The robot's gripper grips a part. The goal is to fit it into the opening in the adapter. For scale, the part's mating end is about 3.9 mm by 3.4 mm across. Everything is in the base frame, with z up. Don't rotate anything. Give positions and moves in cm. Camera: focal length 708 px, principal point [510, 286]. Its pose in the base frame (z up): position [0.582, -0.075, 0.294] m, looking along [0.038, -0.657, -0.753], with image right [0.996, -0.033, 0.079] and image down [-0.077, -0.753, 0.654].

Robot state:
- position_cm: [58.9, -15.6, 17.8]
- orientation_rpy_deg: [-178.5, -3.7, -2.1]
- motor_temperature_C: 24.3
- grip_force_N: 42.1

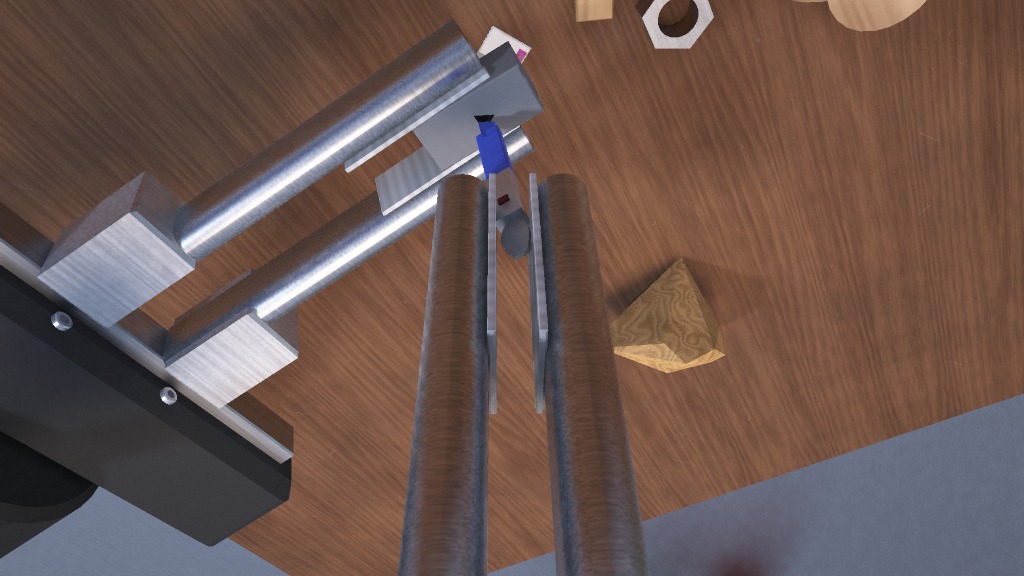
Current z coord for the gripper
17.8 cm

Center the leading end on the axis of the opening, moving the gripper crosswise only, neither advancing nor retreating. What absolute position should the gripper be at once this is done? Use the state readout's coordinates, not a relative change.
[58.9, -15.6, 17.8]

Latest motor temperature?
24.3 C
